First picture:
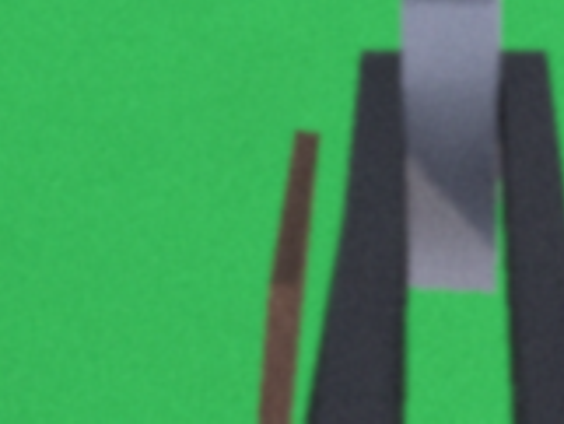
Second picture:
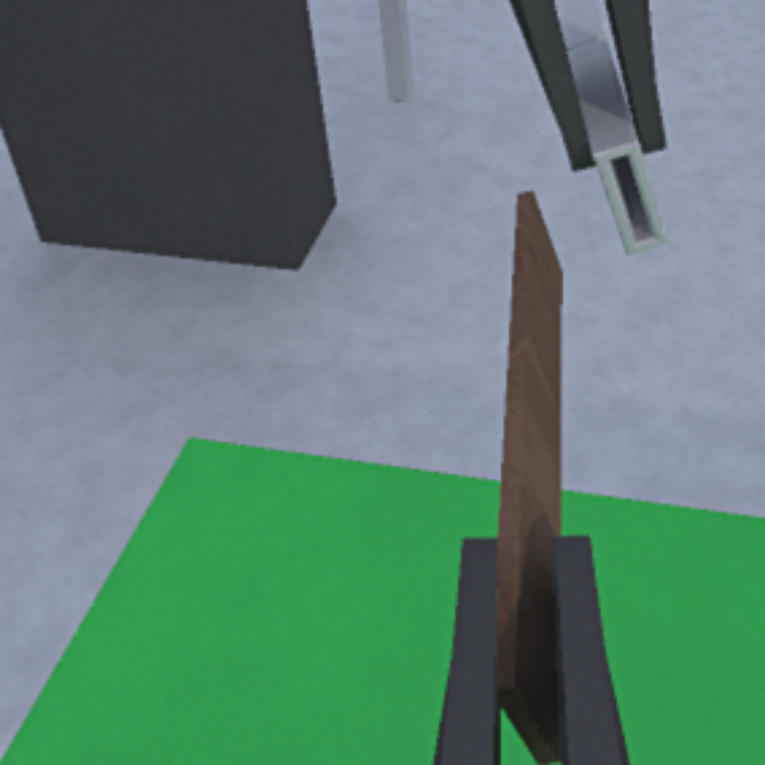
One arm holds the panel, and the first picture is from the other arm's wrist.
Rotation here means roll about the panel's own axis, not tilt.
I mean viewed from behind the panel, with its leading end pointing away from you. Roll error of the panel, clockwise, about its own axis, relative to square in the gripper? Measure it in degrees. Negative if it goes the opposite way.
-15
